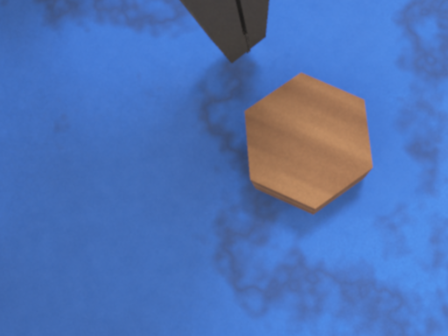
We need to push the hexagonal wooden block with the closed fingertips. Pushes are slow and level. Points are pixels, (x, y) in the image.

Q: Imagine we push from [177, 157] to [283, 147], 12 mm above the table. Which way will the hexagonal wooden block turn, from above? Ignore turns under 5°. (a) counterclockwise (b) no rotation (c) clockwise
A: b
